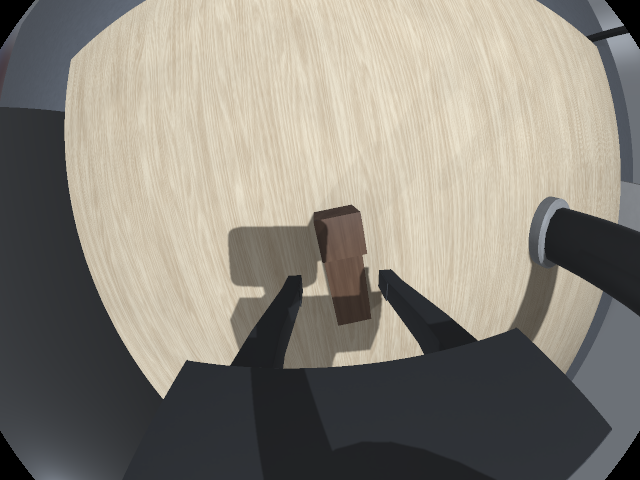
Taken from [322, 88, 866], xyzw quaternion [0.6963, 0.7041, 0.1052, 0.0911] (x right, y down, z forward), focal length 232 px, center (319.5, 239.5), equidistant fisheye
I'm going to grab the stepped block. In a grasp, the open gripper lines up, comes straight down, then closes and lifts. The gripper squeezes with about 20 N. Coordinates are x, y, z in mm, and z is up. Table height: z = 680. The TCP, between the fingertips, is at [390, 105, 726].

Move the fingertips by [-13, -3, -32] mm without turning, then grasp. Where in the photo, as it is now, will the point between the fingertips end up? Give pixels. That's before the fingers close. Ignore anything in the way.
[333, 248]

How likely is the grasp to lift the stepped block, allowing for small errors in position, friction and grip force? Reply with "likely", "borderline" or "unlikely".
likely

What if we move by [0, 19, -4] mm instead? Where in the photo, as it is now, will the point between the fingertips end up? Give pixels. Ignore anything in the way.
[366, 278]
